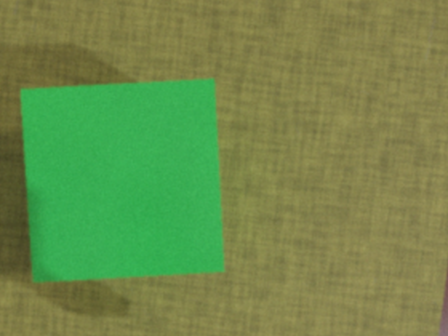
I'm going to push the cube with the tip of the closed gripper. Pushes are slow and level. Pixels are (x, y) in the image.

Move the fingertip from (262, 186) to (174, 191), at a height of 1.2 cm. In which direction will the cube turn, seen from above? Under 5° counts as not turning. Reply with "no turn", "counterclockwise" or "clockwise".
no turn
